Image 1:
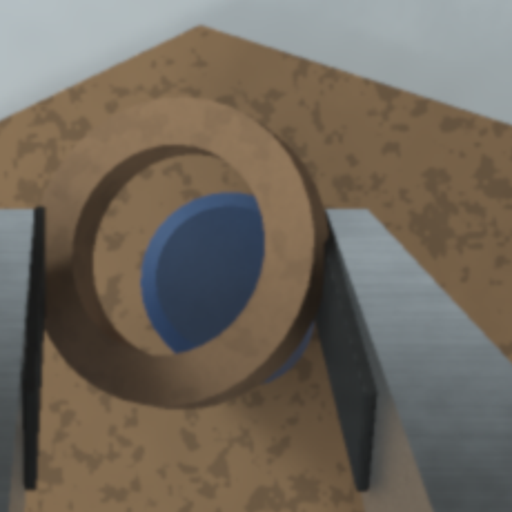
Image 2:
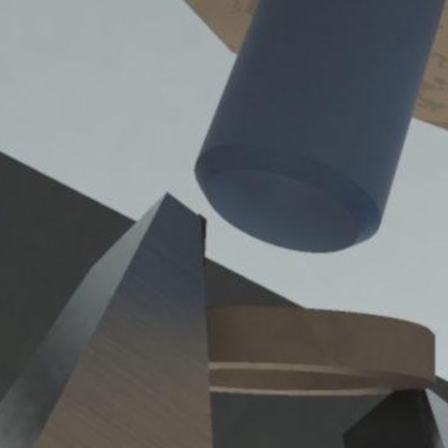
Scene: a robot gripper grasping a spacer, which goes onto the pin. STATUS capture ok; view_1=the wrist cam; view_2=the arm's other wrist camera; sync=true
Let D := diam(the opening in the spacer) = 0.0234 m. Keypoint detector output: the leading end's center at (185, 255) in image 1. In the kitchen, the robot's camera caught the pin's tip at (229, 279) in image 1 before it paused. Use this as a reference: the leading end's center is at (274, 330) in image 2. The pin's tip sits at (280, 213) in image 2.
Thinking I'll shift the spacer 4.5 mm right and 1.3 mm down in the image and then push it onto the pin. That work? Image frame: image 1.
No. Tilt the spacer's back end 20° right and 3° down in the image, pivoting on its leading end. Then make that move, and push it straight on.
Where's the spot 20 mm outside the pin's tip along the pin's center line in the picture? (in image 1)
(222, 257)
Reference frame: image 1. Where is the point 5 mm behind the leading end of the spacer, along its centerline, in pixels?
(166, 248)
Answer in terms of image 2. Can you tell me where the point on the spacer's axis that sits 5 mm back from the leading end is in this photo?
(273, 377)
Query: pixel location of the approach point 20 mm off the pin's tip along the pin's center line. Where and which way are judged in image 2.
(224, 380)
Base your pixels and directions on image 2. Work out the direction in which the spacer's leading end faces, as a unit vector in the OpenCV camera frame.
[0.03, -0.96, 0.29]
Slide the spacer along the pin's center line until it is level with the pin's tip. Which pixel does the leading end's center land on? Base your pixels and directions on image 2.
(305, 234)
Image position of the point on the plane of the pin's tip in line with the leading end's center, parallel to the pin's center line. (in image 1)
(191, 268)
